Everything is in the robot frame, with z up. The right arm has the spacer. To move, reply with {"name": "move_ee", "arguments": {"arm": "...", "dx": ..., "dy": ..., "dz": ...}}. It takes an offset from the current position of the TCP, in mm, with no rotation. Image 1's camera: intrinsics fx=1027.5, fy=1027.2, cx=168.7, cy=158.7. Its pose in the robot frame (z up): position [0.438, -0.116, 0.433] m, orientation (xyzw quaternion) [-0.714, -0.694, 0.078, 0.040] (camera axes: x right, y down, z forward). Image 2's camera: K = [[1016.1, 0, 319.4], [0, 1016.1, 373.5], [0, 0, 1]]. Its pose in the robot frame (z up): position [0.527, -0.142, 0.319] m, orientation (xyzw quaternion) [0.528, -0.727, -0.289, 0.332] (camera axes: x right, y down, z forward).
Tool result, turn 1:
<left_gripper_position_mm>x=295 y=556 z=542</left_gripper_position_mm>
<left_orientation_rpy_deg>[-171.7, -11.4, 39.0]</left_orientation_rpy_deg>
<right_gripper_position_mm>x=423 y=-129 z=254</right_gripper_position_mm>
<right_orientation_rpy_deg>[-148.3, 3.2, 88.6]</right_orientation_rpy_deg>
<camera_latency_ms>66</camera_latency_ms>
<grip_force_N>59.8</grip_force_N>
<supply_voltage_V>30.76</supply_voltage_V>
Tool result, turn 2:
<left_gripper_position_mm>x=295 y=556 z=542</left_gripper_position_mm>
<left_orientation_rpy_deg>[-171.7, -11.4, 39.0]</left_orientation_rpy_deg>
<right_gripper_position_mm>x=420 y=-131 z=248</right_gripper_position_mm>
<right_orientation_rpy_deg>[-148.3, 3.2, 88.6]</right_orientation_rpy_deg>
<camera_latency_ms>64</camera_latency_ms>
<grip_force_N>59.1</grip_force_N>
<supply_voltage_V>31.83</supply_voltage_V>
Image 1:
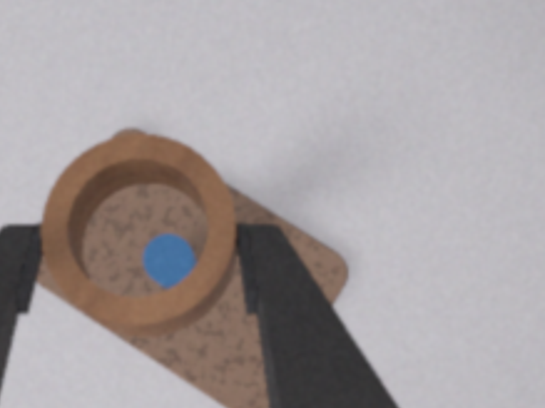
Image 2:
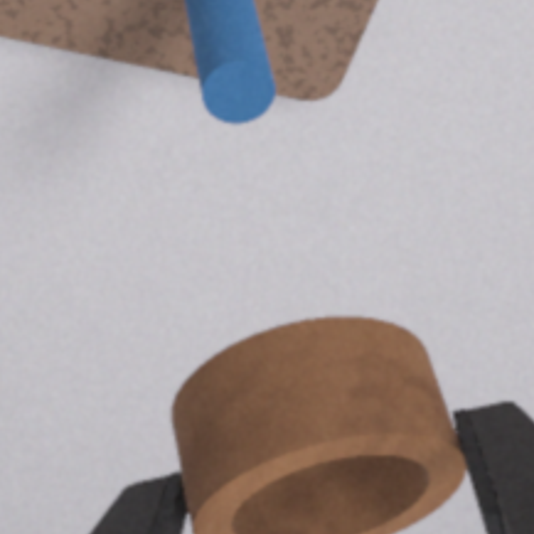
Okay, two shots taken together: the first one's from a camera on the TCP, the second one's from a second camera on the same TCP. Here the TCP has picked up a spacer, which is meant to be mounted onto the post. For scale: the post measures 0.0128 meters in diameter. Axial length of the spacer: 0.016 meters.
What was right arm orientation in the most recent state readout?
[-148.3, 3.2, 88.6]
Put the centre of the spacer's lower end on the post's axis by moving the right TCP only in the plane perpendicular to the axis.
{"name": "move_ee", "arguments": {"arm": "right", "dx": -2, "dy": 0, "dz": 0}}
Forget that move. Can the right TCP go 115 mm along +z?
{"name": "move_ee", "arguments": {"arm": "right", "dx": 0, "dy": 0, "dz": 115}}
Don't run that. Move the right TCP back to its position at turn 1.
{"name": "move_ee", "arguments": {"arm": "right", "dx": 3, "dy": 2, "dz": 6}}
